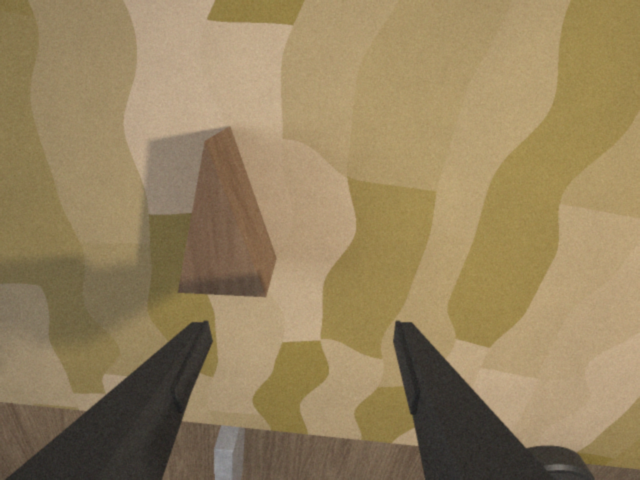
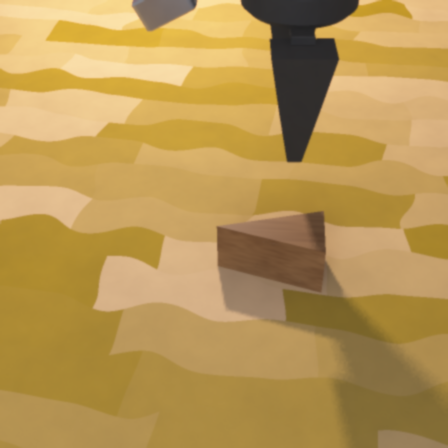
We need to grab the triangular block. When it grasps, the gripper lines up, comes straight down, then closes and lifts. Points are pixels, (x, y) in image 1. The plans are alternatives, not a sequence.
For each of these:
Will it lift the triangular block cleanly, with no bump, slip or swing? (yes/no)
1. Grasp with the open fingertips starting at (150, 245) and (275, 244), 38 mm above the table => yes
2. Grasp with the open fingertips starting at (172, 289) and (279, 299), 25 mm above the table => no
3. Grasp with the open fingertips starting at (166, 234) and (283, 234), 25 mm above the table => yes
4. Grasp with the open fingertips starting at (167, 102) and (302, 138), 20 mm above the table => no
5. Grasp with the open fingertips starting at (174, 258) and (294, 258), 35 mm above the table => yes
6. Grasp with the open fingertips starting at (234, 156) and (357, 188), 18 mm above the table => no
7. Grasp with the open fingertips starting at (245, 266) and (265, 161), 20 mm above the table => no
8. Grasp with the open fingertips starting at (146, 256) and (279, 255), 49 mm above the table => no
